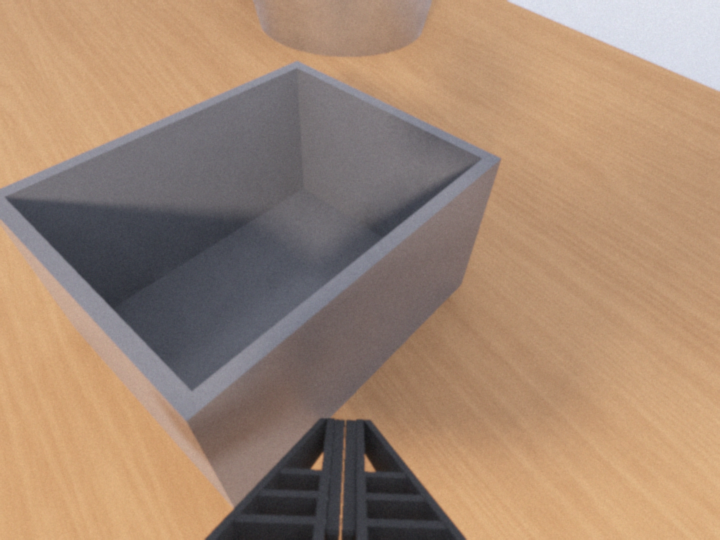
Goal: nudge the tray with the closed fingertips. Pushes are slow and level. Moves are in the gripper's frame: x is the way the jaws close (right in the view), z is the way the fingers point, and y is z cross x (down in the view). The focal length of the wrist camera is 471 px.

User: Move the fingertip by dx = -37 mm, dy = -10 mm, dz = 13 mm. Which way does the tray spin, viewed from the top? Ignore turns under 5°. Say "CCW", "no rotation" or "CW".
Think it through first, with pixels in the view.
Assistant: The push goes from (344, 433) to (193, 362).
In the view, it goes mostly left.
The center of mass is at (273, 262). Projected to the push's height, it's at (270, 235).
The push's line passes below the center of mass.
Pushing left, below the center of mass, turns it clockwise.
Answer: CW

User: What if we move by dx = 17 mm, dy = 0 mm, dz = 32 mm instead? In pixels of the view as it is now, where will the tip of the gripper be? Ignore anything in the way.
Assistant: (405, 375)

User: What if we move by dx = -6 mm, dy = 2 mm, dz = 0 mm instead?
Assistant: (315, 440)

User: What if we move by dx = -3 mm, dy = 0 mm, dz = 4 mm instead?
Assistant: (334, 426)

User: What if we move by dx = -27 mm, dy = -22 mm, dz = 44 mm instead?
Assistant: (260, 285)

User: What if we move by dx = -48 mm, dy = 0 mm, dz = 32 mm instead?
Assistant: (179, 366)

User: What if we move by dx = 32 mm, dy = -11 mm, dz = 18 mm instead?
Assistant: (472, 361)

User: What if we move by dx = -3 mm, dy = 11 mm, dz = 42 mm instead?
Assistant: (337, 393)
